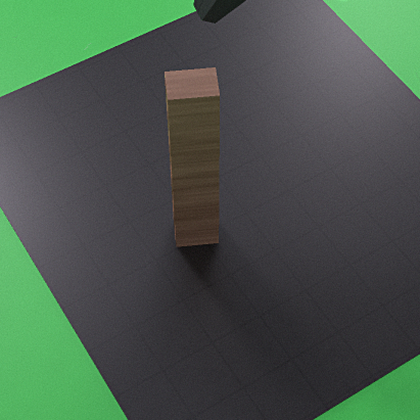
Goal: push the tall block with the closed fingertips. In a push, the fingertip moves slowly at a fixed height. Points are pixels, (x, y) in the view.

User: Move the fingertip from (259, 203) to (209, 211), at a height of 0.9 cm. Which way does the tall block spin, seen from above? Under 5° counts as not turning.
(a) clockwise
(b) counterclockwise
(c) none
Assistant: b
